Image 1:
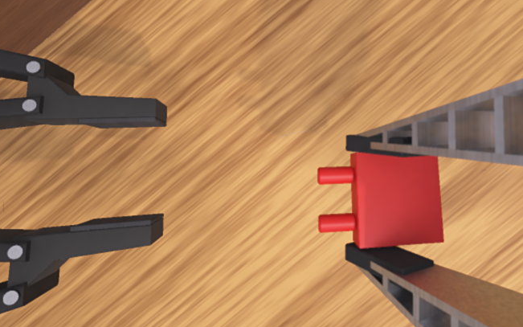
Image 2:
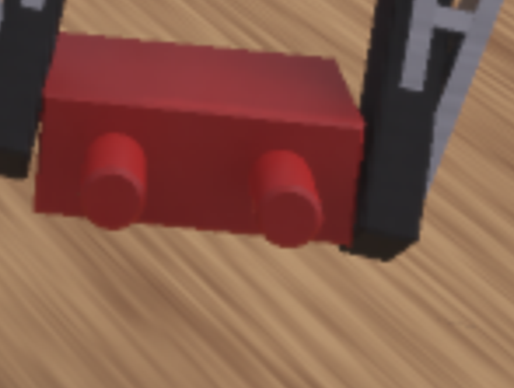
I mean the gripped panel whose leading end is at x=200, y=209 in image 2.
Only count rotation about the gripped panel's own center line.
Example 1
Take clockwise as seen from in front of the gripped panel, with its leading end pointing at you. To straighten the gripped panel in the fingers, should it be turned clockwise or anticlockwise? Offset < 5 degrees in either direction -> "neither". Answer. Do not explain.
clockwise
